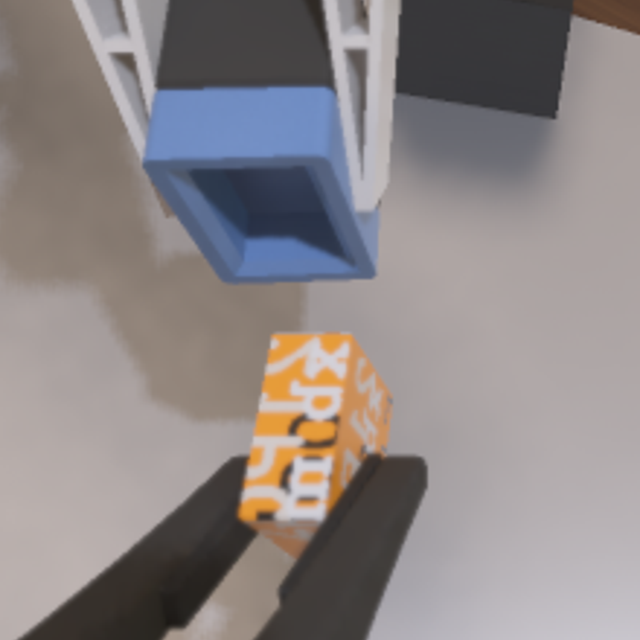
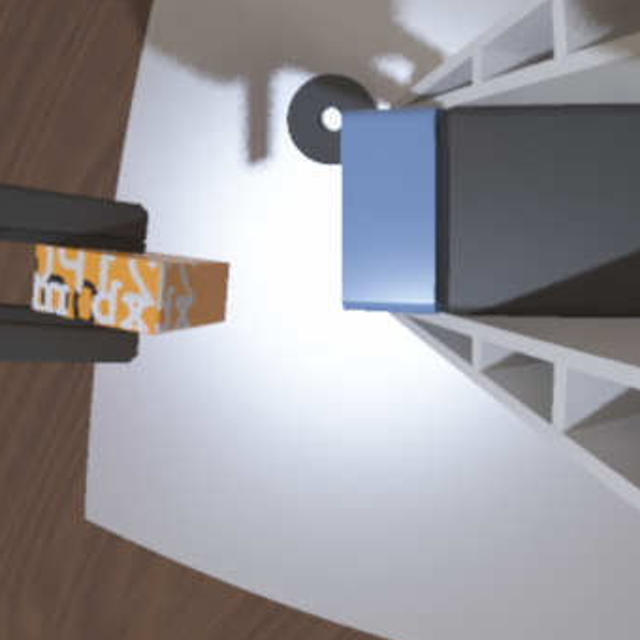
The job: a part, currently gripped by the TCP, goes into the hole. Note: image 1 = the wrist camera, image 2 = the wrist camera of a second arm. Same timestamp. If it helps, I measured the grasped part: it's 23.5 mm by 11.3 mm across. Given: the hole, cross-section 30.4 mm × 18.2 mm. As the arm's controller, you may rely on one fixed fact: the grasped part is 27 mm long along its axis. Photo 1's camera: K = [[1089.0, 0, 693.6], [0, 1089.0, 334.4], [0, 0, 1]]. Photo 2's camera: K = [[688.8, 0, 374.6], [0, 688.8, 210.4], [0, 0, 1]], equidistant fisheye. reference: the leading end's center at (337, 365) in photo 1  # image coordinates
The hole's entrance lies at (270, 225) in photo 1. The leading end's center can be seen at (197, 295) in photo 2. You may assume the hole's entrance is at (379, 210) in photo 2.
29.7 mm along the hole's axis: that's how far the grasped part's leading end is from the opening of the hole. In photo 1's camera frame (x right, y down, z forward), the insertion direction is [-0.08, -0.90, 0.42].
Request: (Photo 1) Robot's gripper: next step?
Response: Tilt the part's tail end 4° right, pivoting on its leading end. Twist it 4° clockwise, as seen from its tail end. Move the part 1.2 cm left and 1.1 cm farther from the camera. Then guide it straight in.
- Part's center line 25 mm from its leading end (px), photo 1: (312, 526)
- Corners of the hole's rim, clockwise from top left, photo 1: (182, 177), (302, 173), (346, 267), (242, 271)
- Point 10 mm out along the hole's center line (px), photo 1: (265, 278)
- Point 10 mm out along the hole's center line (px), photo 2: (321, 210)
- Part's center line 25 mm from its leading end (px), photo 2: (84, 277)
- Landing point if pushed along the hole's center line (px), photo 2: (366, 304)
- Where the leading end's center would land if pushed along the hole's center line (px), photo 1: (348, 198)
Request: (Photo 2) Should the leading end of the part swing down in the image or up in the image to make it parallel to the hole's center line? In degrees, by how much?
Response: Up, 5°
